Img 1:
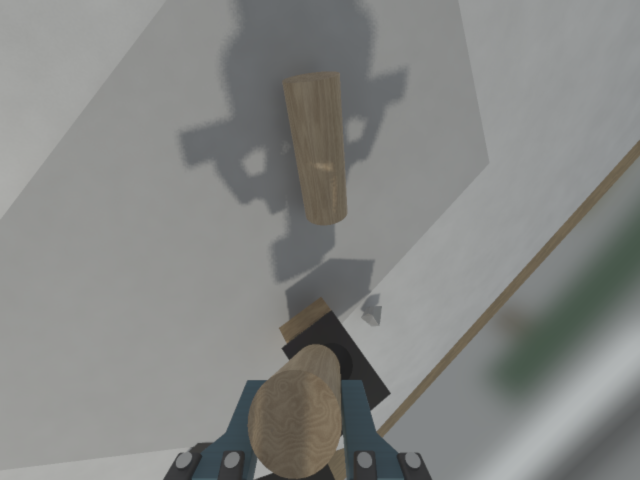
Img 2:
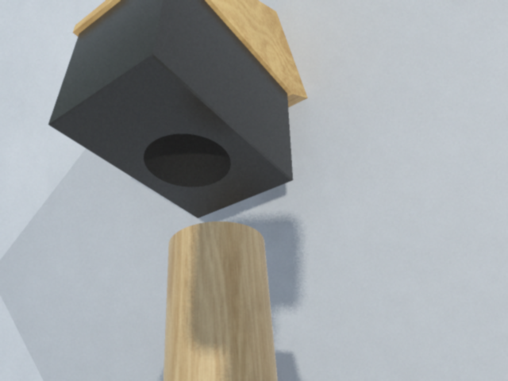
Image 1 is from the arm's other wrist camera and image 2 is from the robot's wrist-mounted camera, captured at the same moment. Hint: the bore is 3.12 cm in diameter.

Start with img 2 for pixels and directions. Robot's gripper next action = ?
Tilt the grasped round peg's tail end 4 degrees left, pivoting on its tip. Move the grasped round peg 12.0 mm left and 0.8 mm closer to the camera. Then push it straight in.
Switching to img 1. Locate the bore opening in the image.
(332, 365)
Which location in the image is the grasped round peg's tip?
(315, 370)
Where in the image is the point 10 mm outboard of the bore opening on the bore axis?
(332, 367)
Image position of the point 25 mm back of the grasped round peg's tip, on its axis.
(312, 378)
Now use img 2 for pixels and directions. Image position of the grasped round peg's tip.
(216, 245)
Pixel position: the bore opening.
(187, 162)
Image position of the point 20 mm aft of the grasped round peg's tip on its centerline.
(218, 305)
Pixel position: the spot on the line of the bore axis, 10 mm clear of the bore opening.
(185, 185)
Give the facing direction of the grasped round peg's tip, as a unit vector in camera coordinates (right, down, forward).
[-0.07, -0.82, 0.56]
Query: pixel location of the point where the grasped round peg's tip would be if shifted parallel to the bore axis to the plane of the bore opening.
(220, 166)
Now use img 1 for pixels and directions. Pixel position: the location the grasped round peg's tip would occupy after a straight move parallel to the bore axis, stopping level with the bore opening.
(316, 361)
